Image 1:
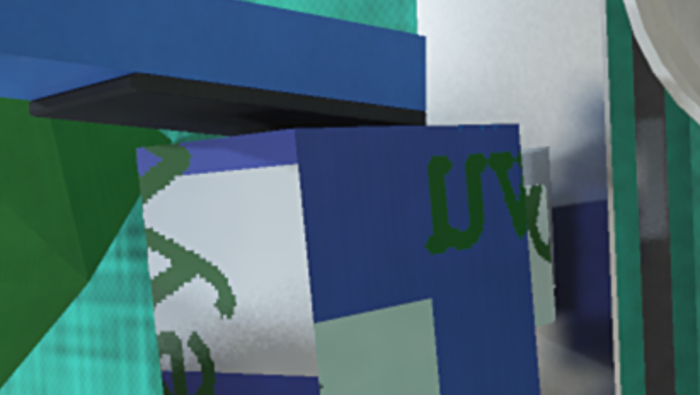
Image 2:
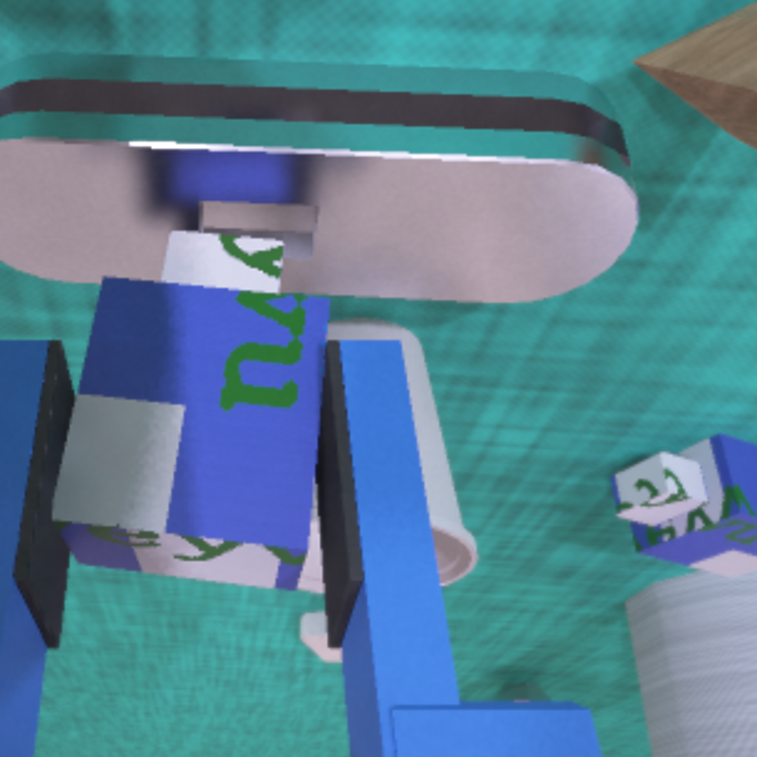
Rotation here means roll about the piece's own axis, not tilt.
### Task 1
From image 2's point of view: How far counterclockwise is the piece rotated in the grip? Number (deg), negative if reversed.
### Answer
1
